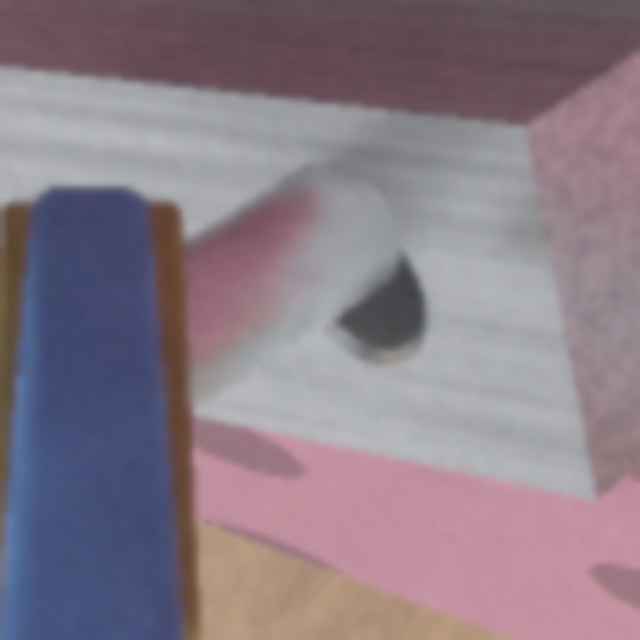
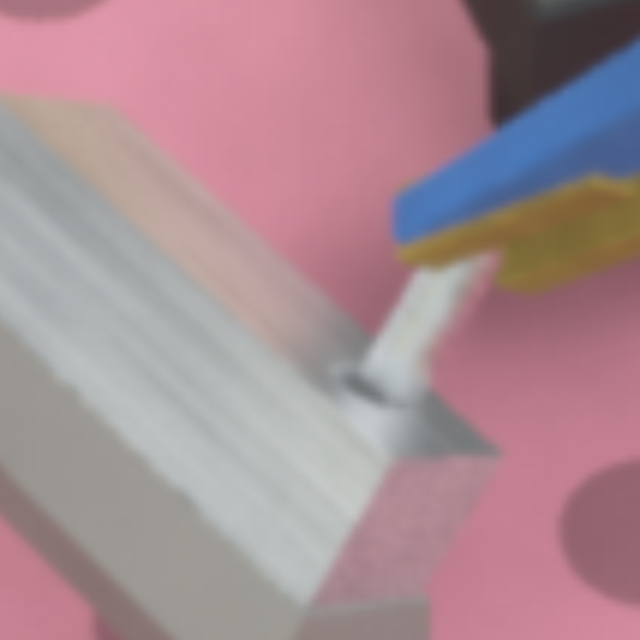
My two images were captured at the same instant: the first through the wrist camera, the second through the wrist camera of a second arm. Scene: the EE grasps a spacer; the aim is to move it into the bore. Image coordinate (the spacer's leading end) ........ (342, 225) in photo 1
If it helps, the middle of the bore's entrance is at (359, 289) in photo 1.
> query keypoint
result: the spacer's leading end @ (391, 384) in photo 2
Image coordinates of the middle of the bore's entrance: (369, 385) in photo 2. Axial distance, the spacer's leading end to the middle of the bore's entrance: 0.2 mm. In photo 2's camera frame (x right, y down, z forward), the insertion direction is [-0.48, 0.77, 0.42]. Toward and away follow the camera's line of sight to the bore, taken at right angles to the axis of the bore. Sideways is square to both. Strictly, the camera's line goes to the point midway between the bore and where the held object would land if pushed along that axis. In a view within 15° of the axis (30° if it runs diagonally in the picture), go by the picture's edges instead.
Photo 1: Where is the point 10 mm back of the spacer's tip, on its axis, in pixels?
(207, 312)

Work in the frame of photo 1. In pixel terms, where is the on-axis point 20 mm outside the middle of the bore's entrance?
(80, 478)

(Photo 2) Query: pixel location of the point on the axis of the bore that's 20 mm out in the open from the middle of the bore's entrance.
(464, 220)

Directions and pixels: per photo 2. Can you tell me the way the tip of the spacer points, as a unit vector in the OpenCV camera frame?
[-0.49, 0.77, 0.41]

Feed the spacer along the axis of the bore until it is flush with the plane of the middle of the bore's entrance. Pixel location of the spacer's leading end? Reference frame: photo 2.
(390, 385)

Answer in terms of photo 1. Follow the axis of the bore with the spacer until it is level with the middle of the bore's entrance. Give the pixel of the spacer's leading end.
(345, 224)

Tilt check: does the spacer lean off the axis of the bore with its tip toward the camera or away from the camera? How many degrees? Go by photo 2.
0°

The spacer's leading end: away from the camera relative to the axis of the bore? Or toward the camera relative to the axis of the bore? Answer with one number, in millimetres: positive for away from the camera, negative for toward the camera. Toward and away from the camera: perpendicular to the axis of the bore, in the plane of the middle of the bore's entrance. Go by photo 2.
3.0

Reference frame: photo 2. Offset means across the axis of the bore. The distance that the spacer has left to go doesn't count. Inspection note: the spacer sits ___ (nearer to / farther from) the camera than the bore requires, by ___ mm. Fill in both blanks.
Farther from, 3.0 mm

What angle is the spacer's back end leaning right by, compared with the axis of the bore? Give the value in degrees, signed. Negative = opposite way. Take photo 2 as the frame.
0
